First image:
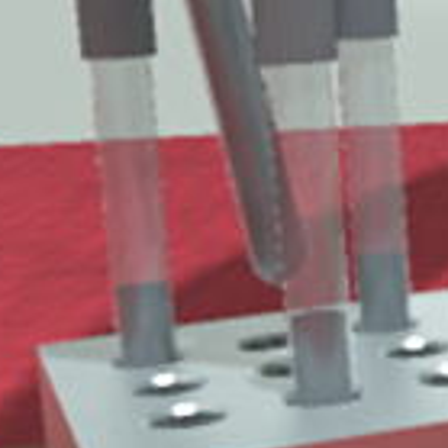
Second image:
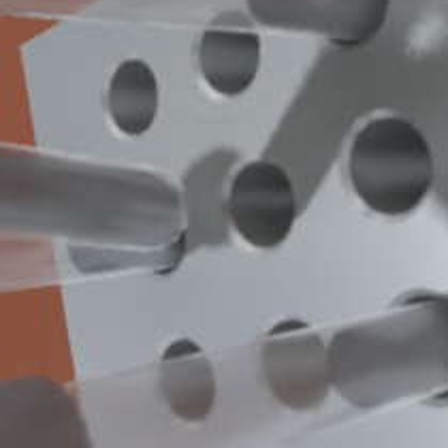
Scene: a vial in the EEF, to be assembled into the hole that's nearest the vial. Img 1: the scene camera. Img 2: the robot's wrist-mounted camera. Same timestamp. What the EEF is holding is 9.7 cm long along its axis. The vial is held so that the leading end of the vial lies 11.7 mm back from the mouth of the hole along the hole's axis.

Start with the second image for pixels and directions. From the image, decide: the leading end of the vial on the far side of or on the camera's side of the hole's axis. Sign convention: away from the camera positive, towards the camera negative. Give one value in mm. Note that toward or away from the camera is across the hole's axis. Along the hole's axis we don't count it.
-0.1
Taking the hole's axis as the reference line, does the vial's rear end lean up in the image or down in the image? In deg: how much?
Up, 9°
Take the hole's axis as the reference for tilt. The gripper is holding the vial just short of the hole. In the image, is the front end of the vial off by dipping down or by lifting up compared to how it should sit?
down
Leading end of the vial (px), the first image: [288, 283]
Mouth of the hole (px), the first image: [295, 366]
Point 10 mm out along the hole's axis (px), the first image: [289, 295]
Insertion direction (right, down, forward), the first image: [0.05, 0.99, 0.15]
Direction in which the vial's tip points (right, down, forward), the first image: [0.21, 0.96, 0.18]
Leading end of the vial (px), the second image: [177, 212]
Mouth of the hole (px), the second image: [256, 204]
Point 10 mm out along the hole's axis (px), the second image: [189, 211]
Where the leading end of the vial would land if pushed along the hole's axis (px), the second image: [257, 204]
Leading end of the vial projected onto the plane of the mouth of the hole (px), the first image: [295, 366]
